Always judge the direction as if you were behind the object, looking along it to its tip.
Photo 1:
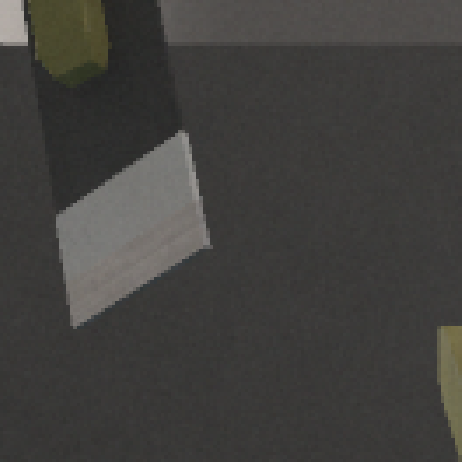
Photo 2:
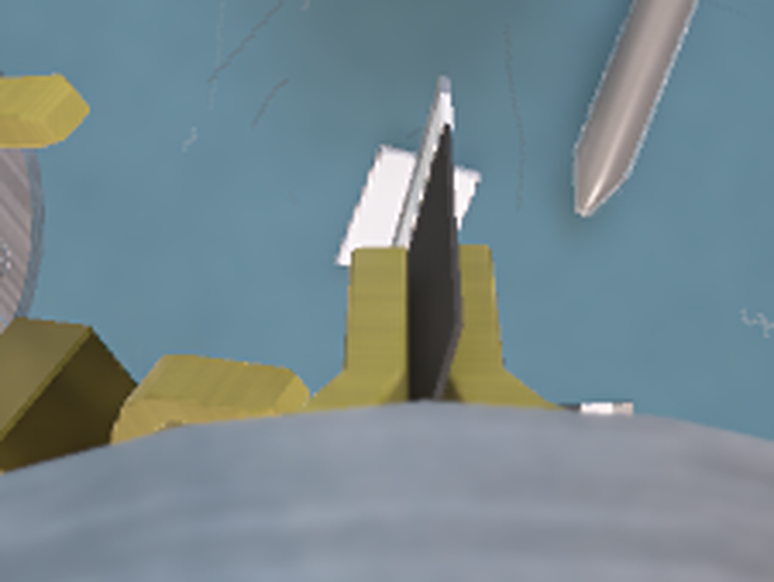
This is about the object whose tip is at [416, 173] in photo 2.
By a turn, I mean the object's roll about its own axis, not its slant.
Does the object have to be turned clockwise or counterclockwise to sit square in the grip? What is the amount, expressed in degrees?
16° counterclockwise
